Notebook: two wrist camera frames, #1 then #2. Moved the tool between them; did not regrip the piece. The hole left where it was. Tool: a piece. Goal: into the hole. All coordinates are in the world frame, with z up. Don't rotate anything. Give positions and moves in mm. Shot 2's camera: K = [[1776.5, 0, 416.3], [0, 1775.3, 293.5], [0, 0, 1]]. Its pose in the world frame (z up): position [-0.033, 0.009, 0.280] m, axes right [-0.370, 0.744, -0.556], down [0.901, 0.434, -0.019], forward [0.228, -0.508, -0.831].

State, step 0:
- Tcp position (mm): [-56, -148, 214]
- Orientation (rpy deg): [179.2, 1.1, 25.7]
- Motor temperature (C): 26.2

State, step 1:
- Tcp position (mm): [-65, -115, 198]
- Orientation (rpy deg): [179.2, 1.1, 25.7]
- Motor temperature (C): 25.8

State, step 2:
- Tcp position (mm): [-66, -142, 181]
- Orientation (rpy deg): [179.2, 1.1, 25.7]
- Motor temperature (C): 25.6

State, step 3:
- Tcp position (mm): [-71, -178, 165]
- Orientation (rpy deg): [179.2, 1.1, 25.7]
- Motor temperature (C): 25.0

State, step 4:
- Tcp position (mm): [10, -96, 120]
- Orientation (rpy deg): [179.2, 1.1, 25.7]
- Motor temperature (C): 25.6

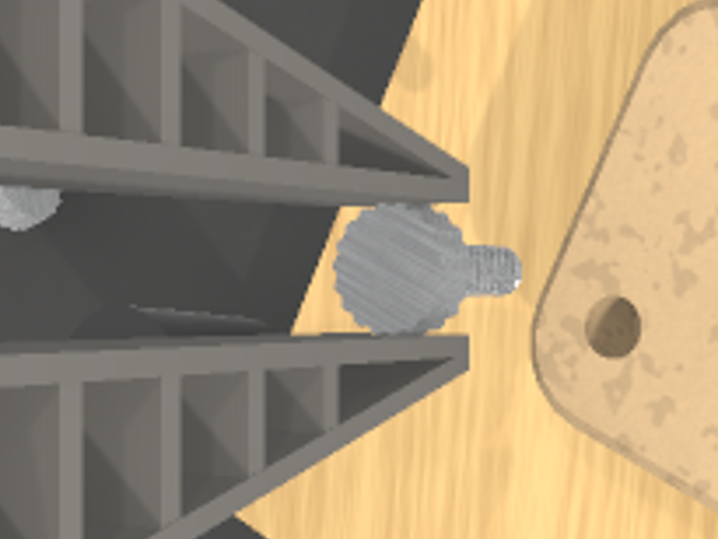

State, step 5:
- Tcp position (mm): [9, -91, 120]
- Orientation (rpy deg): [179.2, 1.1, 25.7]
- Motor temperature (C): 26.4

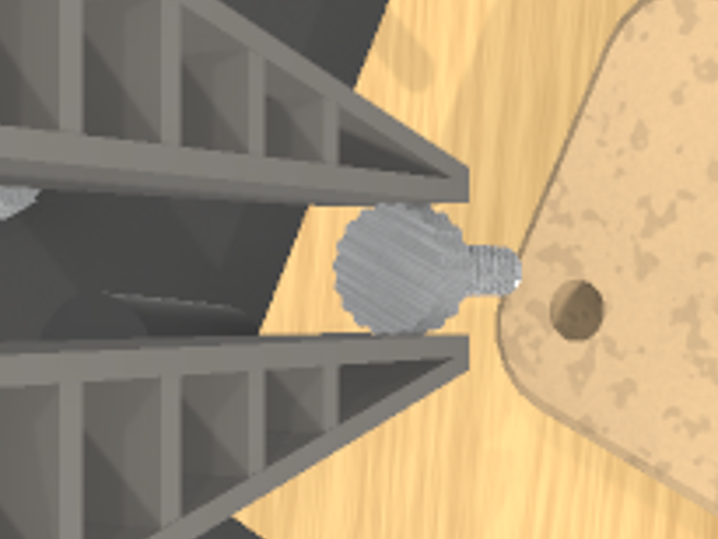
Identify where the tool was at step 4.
[10, -96, 120]
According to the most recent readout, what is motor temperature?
26.4 C
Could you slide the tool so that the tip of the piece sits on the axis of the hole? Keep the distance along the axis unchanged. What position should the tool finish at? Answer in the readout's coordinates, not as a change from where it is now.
[10, -82, 120]
